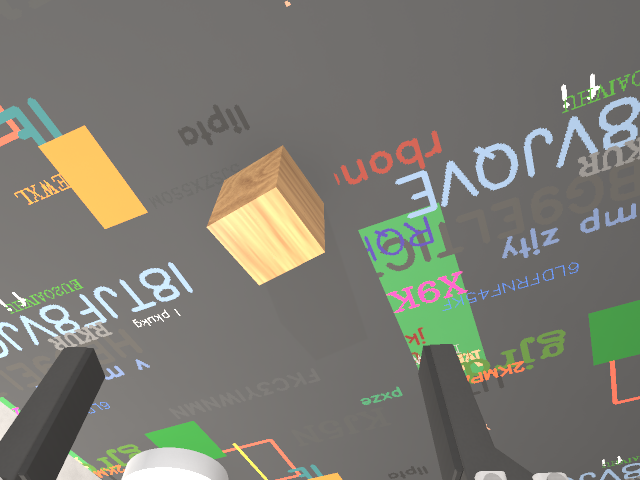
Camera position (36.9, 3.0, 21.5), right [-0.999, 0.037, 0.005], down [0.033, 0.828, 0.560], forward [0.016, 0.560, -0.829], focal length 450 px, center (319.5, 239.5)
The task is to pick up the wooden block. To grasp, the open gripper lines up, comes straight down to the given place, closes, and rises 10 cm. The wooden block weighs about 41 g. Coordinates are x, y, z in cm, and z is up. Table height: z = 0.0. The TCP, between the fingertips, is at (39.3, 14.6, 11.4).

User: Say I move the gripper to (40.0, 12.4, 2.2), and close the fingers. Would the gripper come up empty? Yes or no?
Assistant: Yes
